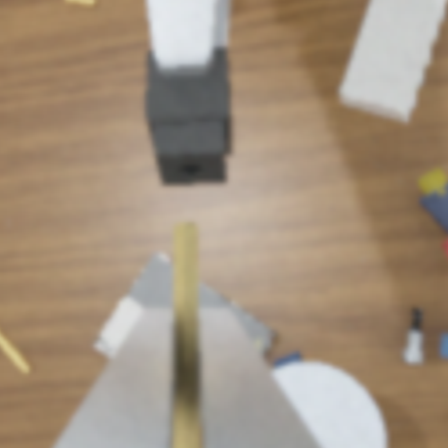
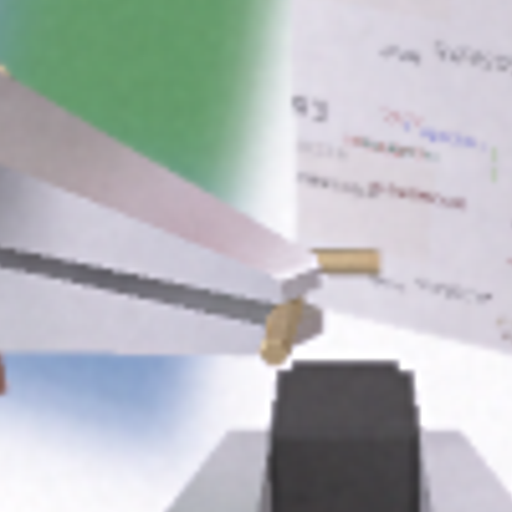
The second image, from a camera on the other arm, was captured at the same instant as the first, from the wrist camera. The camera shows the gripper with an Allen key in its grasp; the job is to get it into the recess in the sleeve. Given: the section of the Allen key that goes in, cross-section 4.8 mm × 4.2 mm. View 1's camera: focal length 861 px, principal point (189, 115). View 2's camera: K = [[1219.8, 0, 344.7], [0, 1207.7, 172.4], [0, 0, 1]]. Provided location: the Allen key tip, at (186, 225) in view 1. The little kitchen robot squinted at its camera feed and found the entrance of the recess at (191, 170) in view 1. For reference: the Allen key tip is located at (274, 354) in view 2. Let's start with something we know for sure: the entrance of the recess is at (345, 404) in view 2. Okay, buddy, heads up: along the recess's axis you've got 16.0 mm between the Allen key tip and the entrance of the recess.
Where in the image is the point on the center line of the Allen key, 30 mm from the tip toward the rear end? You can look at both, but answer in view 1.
(186, 402)

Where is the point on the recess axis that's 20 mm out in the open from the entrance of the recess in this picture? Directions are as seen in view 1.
(193, 267)

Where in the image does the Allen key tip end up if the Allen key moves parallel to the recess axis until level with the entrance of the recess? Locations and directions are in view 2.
(267, 401)

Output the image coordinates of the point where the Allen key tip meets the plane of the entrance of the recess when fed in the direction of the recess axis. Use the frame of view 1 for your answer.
(185, 145)

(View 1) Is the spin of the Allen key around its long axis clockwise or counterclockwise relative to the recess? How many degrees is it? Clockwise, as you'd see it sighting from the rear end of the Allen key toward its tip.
Unclear from this view: probably between 5° clockwise and 30° counterclockwise. A closer look or another angle would help.

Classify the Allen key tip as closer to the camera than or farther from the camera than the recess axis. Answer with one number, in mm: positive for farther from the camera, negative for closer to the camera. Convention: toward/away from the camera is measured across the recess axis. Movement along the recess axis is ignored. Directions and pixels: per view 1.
-10.2

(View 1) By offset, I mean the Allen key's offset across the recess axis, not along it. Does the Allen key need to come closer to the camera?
No.

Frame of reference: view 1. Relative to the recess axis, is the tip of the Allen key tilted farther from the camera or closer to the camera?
Closer

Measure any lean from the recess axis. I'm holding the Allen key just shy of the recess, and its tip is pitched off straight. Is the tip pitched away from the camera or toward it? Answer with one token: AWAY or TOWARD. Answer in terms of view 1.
TOWARD

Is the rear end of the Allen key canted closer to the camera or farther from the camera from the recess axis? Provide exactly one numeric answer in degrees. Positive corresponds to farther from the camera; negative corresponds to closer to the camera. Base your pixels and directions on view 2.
-1

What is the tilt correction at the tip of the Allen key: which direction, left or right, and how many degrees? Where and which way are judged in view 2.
Right, 3°

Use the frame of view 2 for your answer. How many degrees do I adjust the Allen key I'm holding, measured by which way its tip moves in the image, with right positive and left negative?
3°
